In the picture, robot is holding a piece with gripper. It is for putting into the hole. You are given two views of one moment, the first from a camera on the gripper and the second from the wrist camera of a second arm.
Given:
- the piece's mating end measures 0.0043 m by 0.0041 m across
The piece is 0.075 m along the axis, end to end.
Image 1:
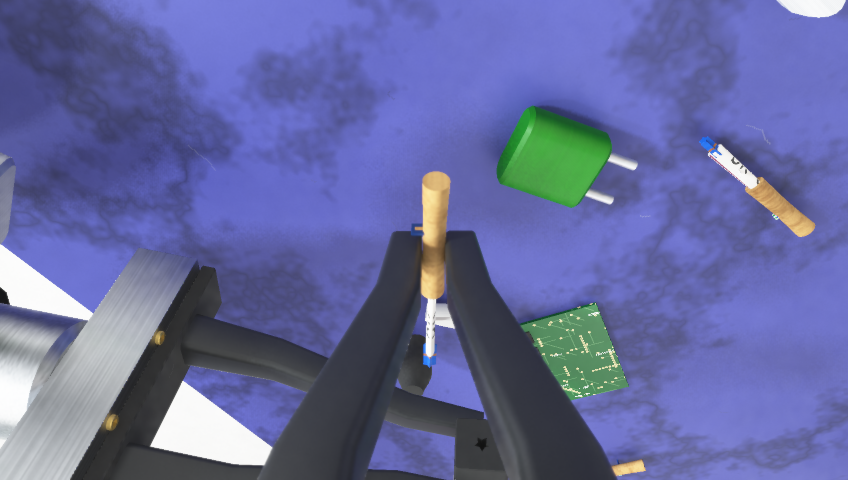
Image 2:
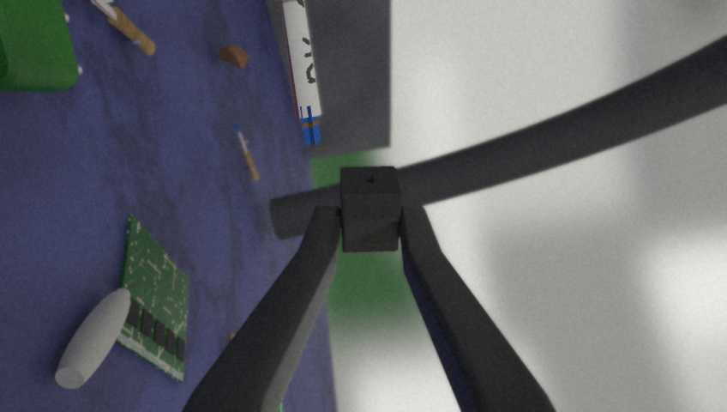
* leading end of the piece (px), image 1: [429, 362]
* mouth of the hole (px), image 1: [482, 443]
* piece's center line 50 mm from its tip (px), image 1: [433, 252]
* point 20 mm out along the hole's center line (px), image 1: [485, 415]
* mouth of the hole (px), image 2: [369, 179]
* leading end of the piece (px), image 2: [312, 142]
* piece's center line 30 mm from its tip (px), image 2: [295, 23]
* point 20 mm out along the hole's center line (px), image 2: [370, 121]
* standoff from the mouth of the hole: 22.6 mm
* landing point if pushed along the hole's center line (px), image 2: [316, 213]
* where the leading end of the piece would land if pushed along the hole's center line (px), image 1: [430, 397]
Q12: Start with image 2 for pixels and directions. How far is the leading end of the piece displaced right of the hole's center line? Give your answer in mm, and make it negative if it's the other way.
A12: -16.3
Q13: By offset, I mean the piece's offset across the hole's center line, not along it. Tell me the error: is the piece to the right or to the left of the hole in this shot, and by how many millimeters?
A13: To the left, 16.3 millimeters
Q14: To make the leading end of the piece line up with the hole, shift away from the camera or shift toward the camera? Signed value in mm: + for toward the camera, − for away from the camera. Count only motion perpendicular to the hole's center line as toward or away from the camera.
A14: -19.3
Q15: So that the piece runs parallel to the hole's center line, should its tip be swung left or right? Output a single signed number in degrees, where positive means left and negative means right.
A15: 5
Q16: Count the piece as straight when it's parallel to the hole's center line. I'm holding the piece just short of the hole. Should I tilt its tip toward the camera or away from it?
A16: Away from the camera.
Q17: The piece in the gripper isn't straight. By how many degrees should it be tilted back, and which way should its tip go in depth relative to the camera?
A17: 2°, tip away from the camera
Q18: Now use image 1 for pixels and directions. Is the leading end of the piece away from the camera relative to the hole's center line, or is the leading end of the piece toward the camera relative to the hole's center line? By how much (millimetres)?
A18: away, 16.6 mm
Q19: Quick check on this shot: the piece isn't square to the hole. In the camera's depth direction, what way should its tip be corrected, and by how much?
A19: Away from the camera, 5°
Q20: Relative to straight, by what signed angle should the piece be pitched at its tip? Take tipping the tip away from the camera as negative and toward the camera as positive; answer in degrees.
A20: -5°
